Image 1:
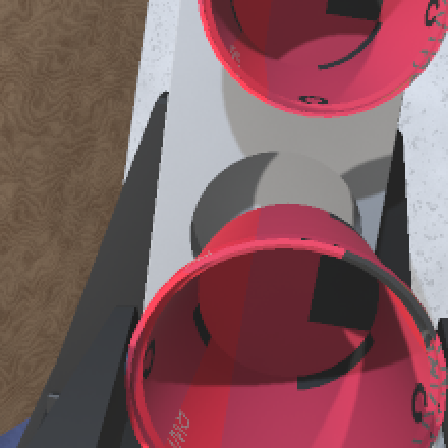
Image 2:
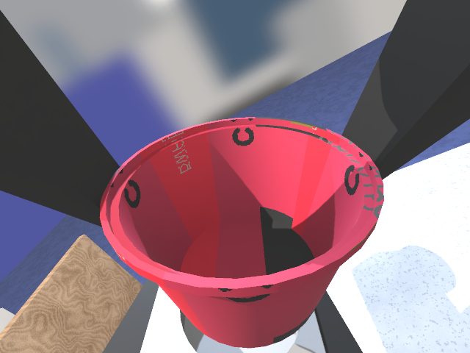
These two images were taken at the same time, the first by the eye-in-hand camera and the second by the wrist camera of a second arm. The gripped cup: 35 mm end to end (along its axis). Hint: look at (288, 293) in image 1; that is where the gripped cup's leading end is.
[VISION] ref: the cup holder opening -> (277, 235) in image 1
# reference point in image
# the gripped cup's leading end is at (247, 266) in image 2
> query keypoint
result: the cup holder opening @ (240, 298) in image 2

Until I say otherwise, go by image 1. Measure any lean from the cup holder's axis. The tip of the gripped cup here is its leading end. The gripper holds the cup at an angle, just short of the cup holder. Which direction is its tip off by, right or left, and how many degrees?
Right, 6 degrees
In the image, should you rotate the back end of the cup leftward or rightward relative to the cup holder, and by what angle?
Rightward, 6°
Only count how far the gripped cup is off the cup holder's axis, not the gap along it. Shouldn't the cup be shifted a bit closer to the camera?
Yes
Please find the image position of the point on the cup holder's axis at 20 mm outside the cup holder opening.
(283, 267)
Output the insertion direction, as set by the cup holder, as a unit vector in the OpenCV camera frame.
[-0.08, -0.19, 0.98]
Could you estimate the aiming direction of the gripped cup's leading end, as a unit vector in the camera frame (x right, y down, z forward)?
[0.02, -0.20, 0.98]
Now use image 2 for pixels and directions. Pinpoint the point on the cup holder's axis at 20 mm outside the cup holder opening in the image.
(242, 263)
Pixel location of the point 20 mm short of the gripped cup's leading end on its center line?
(242, 217)
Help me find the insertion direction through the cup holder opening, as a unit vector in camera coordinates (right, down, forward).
[-0.01, 0.83, 0.55]
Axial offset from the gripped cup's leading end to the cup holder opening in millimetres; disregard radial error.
24.4 mm
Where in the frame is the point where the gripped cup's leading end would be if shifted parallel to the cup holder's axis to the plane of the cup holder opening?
(244, 309)
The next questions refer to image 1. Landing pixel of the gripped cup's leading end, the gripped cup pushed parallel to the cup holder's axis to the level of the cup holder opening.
(280, 250)
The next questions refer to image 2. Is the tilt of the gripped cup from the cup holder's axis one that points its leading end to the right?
yes
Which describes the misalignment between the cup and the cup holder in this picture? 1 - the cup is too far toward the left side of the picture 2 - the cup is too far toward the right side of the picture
2
